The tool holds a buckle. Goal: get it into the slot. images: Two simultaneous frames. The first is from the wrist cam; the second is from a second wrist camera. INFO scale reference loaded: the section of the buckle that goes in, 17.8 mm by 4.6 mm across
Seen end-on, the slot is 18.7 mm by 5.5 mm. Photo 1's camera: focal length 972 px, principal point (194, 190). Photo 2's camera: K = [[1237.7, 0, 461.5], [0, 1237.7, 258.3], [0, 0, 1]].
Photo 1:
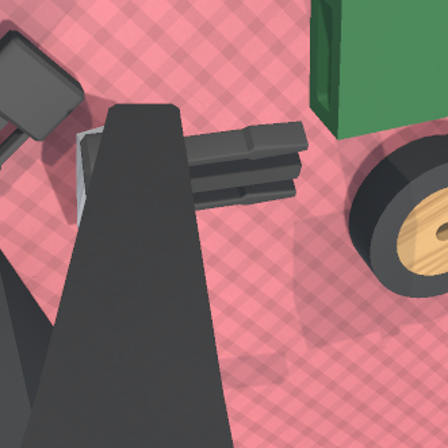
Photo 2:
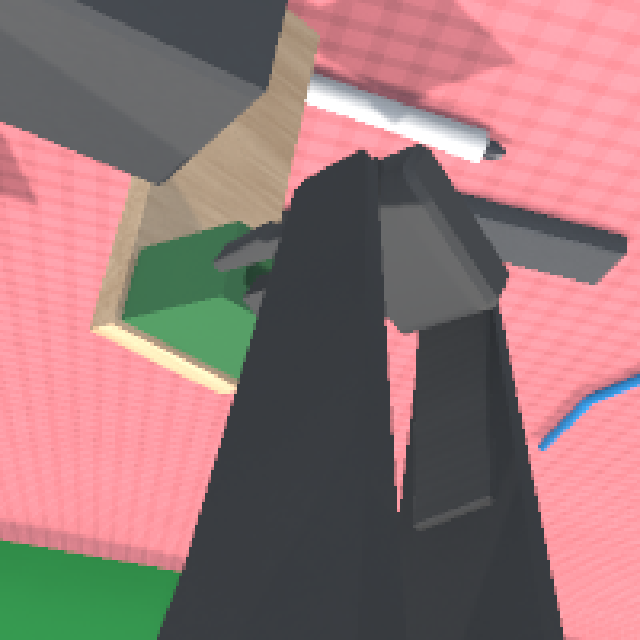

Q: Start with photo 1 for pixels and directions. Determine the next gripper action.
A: Swing the buckle's tail end 4 degrees toward the bottom of the picture and 5 degrees nearer to the camera, pivoting on its tip. Twist it 26 degrees anticlockwise, as seen from its tail end. Shift the buckle 16 mm toward the top of the picture. Then slide it straight in.
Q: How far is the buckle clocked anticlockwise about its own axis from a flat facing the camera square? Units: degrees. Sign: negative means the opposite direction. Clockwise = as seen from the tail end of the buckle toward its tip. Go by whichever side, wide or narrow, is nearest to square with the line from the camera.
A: 31
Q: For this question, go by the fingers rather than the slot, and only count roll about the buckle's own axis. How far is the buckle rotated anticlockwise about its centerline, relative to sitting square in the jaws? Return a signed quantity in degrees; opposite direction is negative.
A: -15
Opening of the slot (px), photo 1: (324, 55)
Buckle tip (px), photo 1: (298, 160)
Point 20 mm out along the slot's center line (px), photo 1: (206, 78)
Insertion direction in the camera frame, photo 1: [0.95, -0.21, 0.21]
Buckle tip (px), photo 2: (254, 298)
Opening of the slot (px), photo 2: (291, 294)
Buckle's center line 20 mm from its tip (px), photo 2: (370, 257)
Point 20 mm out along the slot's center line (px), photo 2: (395, 270)
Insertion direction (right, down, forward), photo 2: [-0.80, 0.18, 0.57]
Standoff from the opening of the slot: 8 mm
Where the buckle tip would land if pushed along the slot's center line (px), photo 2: (214, 307)
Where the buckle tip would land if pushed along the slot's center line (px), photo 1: (342, 150)
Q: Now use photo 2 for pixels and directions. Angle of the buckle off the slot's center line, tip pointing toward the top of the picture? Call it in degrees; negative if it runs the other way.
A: -5
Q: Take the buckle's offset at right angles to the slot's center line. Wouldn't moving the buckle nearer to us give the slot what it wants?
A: No
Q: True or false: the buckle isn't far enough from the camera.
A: True
